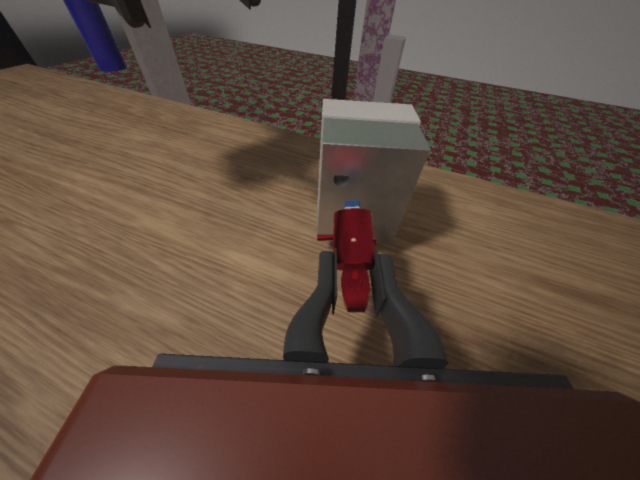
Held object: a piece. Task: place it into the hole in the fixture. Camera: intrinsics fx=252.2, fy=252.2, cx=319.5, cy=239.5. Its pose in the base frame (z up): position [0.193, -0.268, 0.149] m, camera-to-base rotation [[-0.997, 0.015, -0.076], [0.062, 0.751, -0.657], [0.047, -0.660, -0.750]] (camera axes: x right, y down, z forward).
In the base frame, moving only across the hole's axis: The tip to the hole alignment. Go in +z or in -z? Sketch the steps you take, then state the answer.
Move right ≈ -5.1 mm, along [-0.98, 0.10, 0.17]
Move away from the camera ≈ -7.7 mm, along [-0.17, 0.02, -0.99]
z: -5.1 × 0.17 + -7.7 × -0.99 = 6.8 mm
=> +z

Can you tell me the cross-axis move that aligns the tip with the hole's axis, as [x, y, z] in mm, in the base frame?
[6.3, -0.6, 6.8]

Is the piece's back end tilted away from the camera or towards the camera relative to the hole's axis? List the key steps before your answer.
If it were straight, the piece would be seen about 40° from end-on
It's seen about 46° from end-on
Its back end leans 46 - 40 = 6° away from the camera, so its tip points towards the camera
=> away

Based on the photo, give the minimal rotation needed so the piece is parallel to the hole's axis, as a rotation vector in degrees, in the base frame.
[6, -1, 0]

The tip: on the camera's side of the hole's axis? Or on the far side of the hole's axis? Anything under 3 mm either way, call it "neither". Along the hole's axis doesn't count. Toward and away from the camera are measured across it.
far side

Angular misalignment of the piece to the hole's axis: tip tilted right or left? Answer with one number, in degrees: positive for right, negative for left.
1

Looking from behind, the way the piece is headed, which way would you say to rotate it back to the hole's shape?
Clockwise.

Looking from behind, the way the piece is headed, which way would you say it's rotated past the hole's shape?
Counterclockwise.
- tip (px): (351, 203)
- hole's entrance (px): (341, 179)
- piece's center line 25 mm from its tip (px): (353, 241)
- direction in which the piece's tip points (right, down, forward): [0.04, -0.81, 0.58]
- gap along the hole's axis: 11.6 mm
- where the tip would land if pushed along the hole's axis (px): (351, 190)
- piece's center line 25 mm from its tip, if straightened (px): (354, 237)
